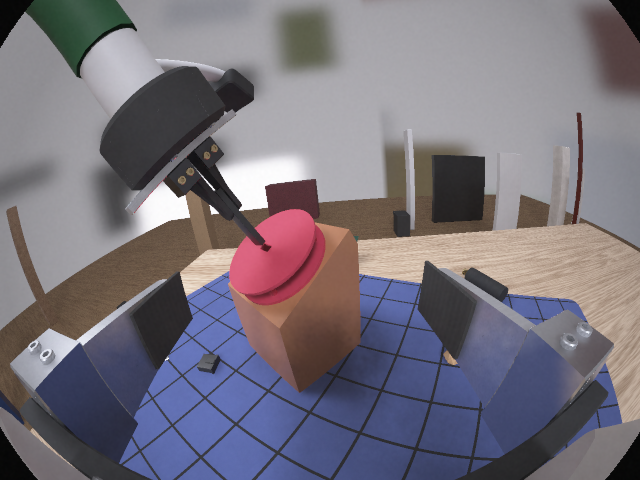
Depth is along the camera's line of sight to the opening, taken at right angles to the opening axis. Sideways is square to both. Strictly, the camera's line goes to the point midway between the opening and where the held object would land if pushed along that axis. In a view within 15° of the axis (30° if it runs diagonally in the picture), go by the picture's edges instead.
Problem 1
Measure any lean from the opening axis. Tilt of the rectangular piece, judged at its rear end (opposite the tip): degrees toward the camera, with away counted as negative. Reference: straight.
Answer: -7.3°

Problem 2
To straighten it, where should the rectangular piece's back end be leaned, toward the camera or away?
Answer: It should be leaned toward the camera.

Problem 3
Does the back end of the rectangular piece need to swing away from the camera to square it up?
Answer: No

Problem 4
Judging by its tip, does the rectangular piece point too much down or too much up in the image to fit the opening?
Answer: down

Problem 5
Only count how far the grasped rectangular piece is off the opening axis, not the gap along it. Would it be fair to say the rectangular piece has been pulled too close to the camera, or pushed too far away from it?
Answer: pushed
